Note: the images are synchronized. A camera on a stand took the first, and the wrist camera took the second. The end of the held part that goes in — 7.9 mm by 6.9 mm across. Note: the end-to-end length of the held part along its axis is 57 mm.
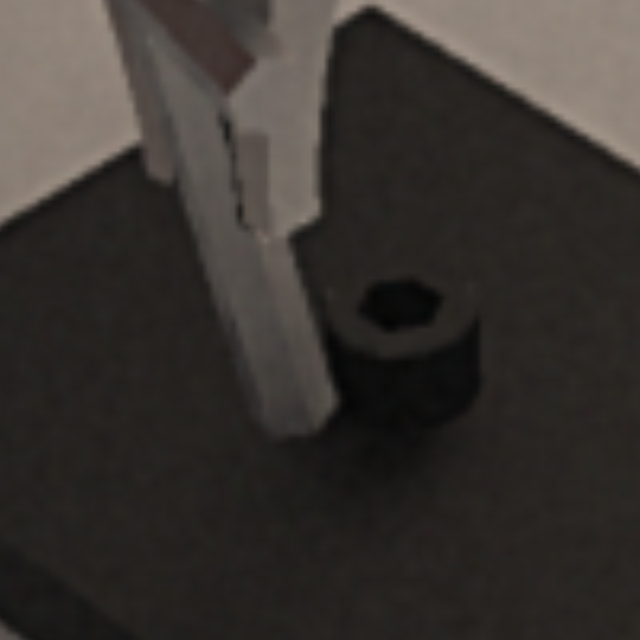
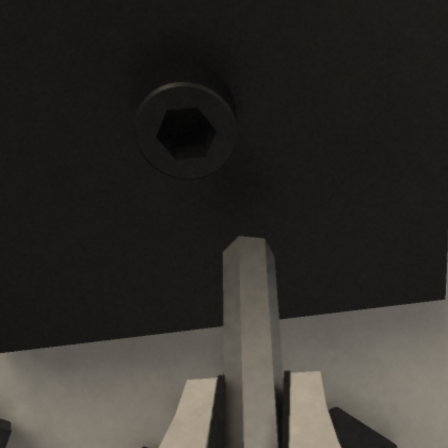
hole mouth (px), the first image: (399, 304)
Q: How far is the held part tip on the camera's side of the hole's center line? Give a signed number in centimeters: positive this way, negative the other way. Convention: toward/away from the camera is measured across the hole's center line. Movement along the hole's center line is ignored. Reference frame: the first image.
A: 1.73
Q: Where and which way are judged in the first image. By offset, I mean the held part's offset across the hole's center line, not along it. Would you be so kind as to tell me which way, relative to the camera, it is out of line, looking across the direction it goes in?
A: Toward the camera
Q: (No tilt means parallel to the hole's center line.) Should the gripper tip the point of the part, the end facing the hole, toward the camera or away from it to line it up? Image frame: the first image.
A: Toward the camera
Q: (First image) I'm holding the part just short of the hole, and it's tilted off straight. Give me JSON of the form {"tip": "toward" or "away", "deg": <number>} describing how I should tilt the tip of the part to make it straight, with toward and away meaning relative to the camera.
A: {"tip": "toward", "deg": 4}
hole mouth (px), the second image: (186, 134)
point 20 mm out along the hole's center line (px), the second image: (184, 197)
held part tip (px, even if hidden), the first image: (295, 412)
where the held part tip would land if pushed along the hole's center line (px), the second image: (248, 244)
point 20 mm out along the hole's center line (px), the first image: (390, 136)
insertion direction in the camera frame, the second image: [-0.16, -0.58, 0.80]
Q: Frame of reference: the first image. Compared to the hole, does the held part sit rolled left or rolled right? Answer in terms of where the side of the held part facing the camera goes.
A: left
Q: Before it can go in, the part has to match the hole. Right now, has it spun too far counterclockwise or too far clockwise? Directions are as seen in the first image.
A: clockwise
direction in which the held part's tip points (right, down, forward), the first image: [0.23, 0.72, 0.65]
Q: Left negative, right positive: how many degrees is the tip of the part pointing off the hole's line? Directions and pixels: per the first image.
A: 9°
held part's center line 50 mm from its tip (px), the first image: (171, 13)
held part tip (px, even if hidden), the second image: (248, 252)
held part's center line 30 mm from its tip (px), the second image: (254, 405)
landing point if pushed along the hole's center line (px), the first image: (296, 432)
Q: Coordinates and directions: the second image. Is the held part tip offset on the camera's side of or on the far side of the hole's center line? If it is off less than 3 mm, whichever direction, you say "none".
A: far side
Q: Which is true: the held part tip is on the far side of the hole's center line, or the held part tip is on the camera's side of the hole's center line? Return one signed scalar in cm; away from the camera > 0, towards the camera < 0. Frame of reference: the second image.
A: 1.84
